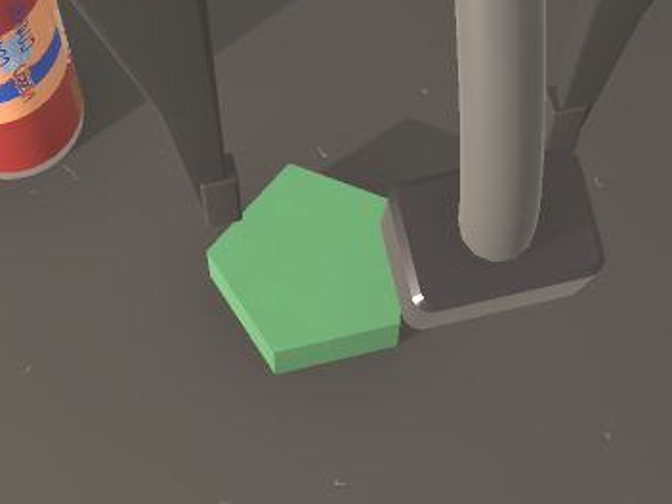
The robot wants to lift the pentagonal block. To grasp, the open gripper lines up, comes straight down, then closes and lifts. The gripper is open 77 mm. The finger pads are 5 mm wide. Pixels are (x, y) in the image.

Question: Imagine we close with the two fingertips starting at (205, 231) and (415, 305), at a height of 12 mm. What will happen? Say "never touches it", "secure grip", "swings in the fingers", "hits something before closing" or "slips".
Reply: secure grip
